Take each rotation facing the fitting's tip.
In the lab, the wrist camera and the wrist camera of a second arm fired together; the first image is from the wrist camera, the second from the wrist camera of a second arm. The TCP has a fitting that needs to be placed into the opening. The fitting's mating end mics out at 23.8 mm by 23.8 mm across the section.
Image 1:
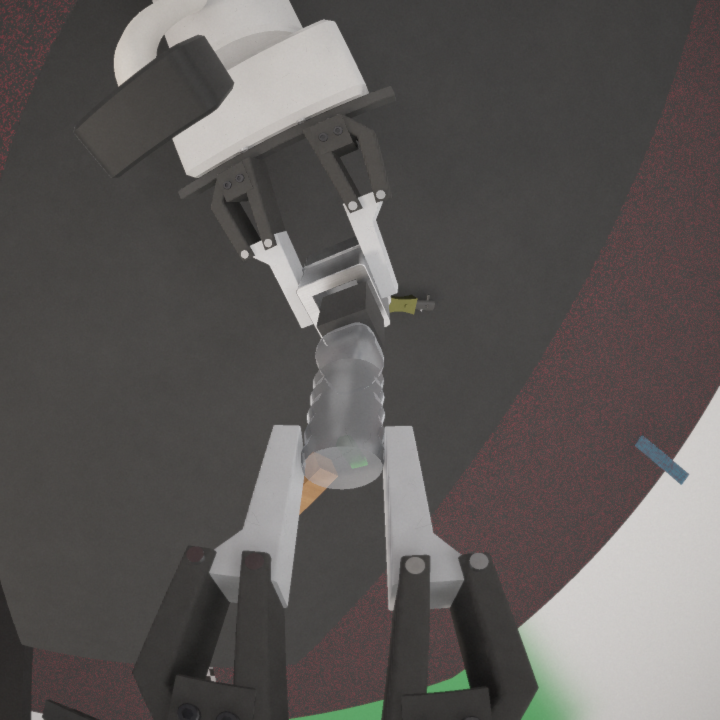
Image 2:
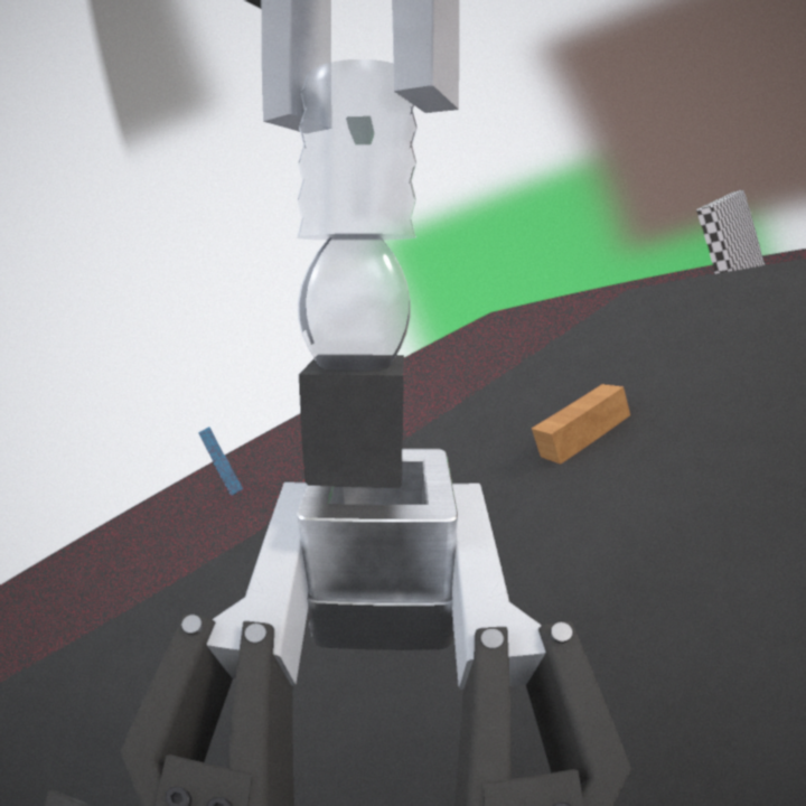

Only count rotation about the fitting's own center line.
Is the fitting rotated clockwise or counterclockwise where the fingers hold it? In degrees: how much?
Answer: clockwise, 23°

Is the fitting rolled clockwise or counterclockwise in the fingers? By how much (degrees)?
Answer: clockwise, 23°
